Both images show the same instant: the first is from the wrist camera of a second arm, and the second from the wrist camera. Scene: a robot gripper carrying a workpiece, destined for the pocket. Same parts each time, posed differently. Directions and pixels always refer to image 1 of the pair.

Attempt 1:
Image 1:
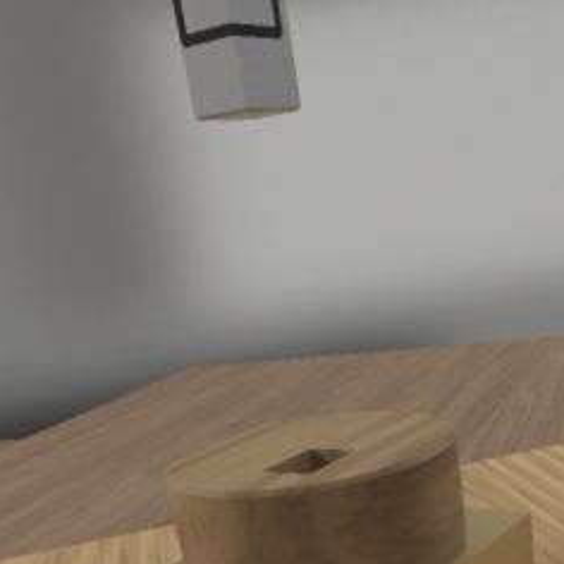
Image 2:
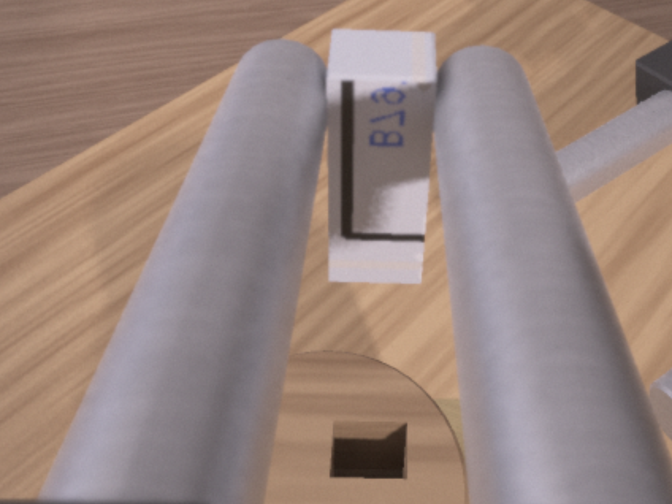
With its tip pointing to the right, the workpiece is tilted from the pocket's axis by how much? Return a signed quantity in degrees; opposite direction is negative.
0
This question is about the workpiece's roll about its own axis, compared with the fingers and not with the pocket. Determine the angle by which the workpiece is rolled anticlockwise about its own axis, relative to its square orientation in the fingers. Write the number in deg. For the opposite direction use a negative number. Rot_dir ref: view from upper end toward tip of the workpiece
0
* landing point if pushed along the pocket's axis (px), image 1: (309, 460)
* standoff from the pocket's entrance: 59.0 mm

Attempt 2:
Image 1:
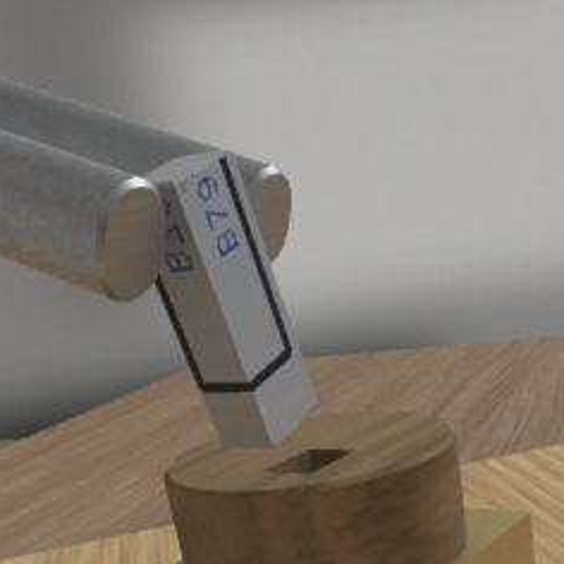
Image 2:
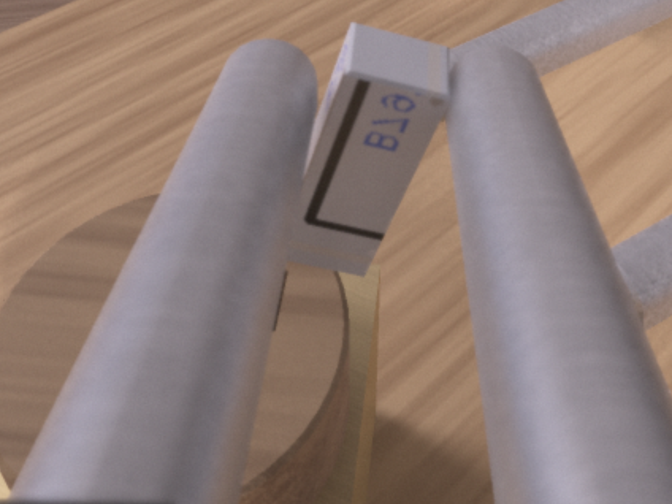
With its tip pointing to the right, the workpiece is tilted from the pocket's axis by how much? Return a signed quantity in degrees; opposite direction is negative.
9
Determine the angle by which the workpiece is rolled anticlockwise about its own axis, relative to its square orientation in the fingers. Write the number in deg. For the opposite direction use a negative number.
-2
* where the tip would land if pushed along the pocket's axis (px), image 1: (282, 485)
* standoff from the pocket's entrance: 10.4 mm

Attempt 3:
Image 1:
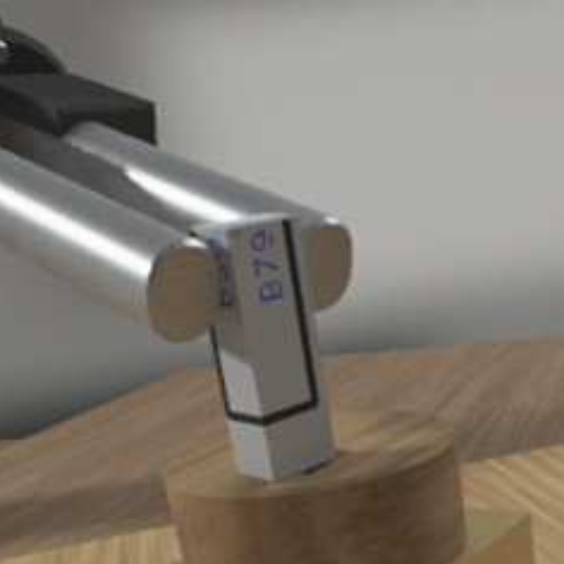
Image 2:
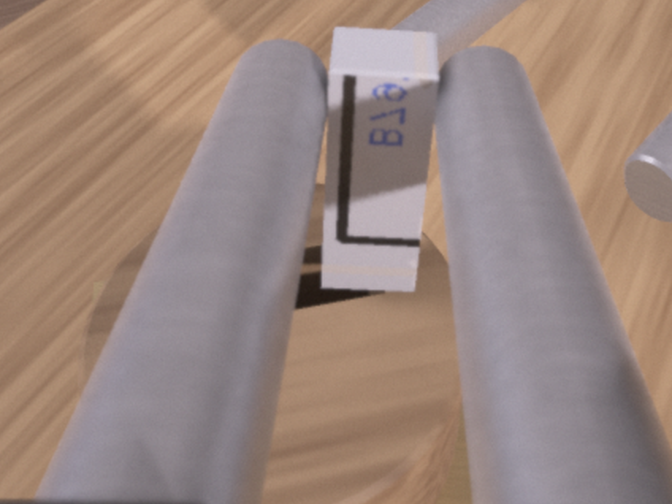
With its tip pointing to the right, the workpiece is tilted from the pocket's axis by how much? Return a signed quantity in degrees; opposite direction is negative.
0
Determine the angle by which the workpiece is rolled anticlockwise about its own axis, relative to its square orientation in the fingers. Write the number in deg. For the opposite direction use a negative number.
0
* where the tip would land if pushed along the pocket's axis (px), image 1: (288, 470)
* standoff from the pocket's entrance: 0.6 mm
